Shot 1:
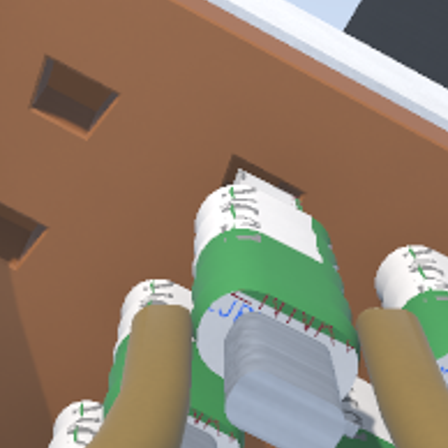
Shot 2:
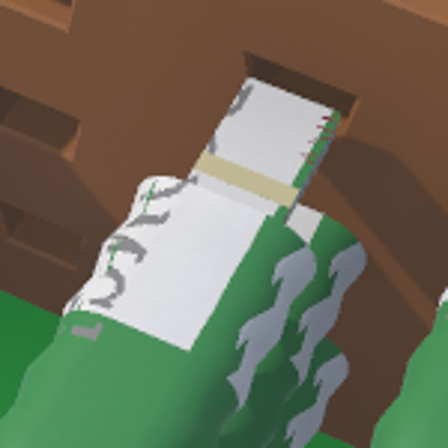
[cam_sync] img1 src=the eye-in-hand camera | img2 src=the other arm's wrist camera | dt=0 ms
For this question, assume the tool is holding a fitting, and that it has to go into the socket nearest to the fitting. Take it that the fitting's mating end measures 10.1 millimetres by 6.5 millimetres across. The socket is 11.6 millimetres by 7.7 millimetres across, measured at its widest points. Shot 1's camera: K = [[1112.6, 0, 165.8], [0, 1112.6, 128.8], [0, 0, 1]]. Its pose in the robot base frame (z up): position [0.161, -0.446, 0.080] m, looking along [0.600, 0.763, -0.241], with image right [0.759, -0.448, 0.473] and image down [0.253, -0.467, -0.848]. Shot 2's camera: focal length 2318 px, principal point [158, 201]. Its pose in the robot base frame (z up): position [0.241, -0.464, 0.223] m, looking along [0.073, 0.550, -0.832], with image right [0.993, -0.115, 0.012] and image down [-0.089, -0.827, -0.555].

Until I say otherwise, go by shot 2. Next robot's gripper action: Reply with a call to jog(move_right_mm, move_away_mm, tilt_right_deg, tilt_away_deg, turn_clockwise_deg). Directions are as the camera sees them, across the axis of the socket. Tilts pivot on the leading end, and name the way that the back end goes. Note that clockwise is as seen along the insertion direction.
jog(-0.3, 0.2, 0, 0, 1)
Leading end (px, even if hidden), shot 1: [258, 201]
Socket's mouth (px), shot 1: [255, 197]
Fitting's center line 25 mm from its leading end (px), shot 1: [266, 264]
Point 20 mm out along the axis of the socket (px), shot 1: [261, 245]
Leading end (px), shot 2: [294, 114]
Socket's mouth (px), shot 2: [299, 100]
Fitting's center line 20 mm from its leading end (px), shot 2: [205, 266]
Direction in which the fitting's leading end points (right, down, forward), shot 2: [0.45, -0.74, 0.50]
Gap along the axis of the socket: 2 mm
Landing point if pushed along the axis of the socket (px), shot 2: [302, 100]
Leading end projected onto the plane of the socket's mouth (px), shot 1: [258, 197]
